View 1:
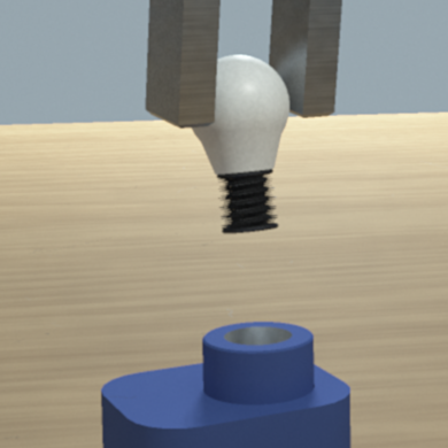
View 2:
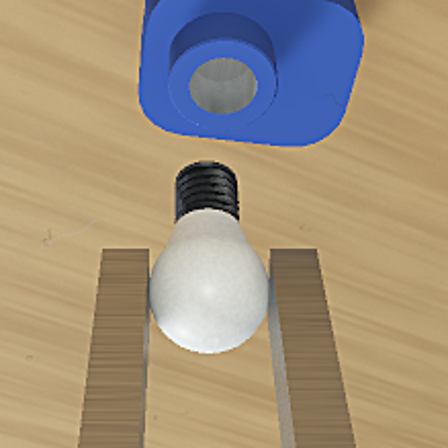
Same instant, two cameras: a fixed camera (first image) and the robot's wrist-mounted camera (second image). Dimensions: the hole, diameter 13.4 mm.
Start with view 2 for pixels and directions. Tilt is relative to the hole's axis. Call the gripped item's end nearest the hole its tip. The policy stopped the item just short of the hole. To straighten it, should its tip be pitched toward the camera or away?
Its tip should be pitched away from the camera.

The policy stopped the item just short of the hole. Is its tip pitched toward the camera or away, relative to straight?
Its tip is pitched toward the camera.

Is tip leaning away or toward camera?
toward

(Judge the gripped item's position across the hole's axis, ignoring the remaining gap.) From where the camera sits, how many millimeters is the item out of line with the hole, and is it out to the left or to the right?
4.1 mm, to the left

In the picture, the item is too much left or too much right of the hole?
Too much left

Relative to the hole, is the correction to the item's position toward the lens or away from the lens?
Toward the lens

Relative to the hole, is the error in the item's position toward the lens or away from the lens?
Away from the lens
